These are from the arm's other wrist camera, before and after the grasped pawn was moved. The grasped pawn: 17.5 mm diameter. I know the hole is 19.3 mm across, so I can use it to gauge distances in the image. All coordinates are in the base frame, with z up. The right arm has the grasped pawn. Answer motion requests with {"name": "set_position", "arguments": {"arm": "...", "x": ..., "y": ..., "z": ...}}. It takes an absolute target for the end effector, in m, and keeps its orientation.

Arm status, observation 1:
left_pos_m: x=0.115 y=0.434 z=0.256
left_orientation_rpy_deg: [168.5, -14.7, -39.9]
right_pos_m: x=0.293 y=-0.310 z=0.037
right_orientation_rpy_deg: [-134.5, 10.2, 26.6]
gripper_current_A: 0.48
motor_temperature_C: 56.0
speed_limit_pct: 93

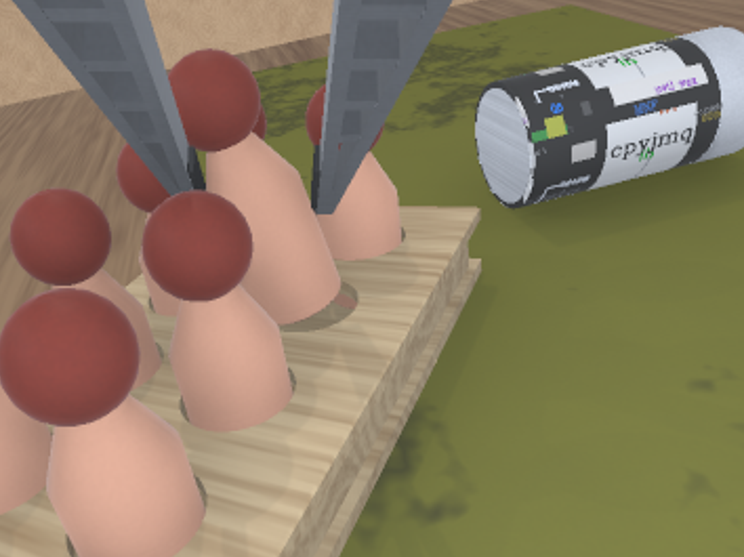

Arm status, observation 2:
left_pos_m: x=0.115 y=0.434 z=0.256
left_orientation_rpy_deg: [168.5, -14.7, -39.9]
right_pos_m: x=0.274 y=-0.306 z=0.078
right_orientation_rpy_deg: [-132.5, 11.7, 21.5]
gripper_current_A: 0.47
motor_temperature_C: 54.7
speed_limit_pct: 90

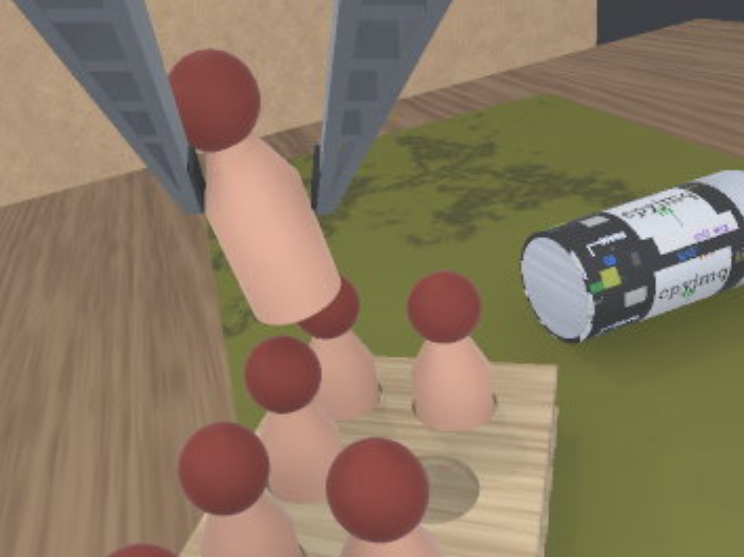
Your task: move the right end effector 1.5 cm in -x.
{"name": "set_position", "arguments": {"arm": "right", "x": 0.259, "y": -0.306, "z": 0.078}}
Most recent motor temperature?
54.7 C
